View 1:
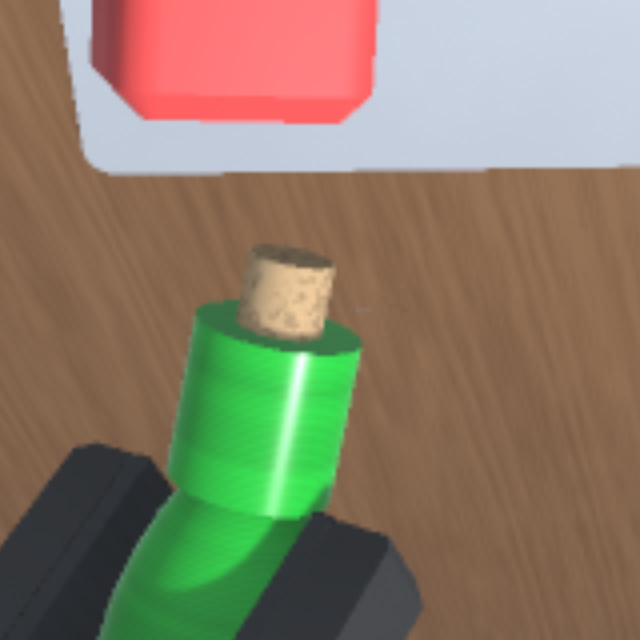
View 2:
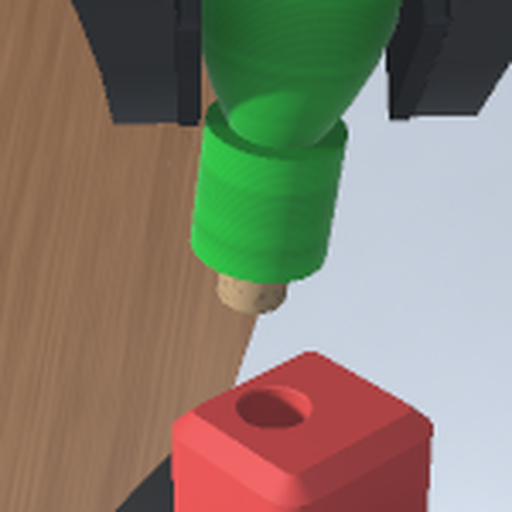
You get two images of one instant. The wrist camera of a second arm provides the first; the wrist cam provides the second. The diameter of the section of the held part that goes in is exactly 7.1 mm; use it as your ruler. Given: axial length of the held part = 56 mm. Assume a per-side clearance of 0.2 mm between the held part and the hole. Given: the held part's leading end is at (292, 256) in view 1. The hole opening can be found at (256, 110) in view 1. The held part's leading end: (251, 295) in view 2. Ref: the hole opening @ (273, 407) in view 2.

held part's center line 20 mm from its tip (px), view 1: (247, 486)
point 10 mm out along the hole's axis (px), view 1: (249, 233)
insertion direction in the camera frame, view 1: [0.04, -0.98, -0.18]
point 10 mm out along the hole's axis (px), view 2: (274, 325)
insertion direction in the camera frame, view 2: [0.02, 0.85, 0.53]
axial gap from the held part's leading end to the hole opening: 11.9 mm
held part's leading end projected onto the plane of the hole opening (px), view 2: (251, 392)
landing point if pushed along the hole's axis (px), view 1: (300, 111)
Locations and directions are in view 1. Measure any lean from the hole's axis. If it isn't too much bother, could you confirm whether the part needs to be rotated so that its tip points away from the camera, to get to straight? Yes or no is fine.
Yes
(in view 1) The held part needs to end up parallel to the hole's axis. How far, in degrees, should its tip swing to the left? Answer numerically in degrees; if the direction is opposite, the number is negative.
8
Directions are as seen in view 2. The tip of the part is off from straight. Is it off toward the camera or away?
away
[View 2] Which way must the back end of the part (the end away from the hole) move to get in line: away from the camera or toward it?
Away from the camera
